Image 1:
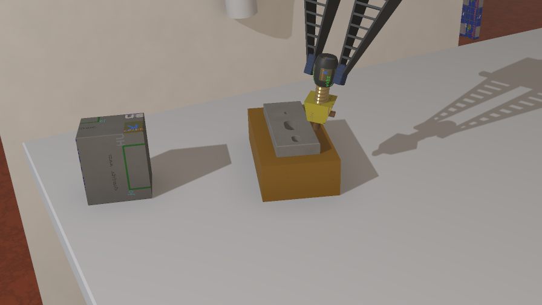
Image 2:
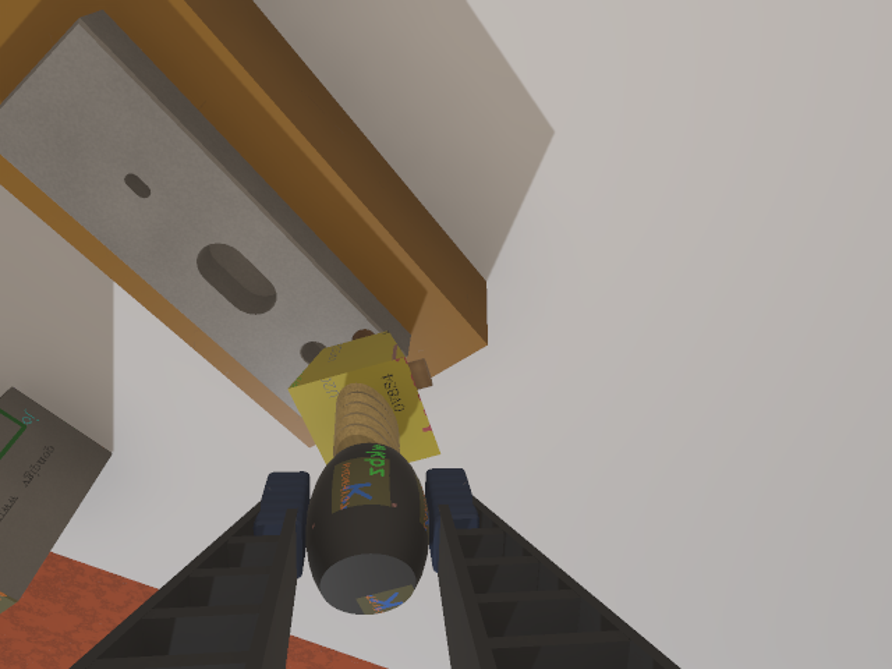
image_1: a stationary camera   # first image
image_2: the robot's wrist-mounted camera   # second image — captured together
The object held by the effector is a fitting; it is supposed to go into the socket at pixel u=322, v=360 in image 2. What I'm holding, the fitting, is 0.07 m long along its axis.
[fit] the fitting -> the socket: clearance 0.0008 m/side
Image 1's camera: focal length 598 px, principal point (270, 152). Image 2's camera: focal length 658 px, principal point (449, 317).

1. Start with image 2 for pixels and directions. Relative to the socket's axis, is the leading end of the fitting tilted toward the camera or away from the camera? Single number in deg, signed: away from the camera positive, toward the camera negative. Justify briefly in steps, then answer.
Leading end at (367, 347)
50 mm back along its center line: (368, 495)
If it were straight, that would be at (331, 500)
The difference has a component of 11.7 px toward the camera
At about 3.52 px/mm, that's 11.7 / 3.52 = 3.3 mm
Its tail end leans asin(3.3 / 50) = 4° that way, so its leading end points away from the camera
So: 4
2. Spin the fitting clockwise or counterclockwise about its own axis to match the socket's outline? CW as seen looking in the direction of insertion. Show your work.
Across its leading end, its midline runs from (356, 350) to (378, 344)
Matched to the socket, that would run from (359, 353) to (376, 340)
So it's rolled about 23° clockwise
So: Counterclockwise
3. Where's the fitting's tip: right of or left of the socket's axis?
Right
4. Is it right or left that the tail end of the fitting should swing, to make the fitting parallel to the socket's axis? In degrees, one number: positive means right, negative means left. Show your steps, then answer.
Leading end at (367, 347)
50 mm back along its center line: (368, 495)
If it were straight, that would be at (331, 500)
The difference has a component of 33.4 px right
At about 5.2 px/mm, that's 33.4 / 5.2 = 6.4 mm
Its tail end leans asin(6.4 / 50) = 7° that way, so its leading end points left
So: -7
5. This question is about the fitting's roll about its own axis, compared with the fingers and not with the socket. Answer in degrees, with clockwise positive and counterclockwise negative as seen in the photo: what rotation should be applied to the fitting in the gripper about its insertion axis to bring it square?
+19°
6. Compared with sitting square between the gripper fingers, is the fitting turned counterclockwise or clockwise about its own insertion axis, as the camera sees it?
Counterclockwise
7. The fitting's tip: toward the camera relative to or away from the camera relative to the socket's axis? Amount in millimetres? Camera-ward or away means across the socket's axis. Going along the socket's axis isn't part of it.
Toward, 15.8 mm
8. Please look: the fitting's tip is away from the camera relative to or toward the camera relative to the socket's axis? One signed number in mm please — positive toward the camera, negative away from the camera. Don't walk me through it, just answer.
15.8
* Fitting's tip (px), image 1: (316, 127)
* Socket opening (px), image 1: (296, 138)
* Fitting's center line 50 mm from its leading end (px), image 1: (324, 77)
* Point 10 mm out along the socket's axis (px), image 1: (296, 128)
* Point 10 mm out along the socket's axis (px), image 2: (314, 383)
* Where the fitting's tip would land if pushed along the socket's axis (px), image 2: (372, 326)
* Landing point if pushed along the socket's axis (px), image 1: (316, 136)
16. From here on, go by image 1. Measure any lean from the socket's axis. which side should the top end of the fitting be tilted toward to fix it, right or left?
left
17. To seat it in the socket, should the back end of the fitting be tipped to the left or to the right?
left
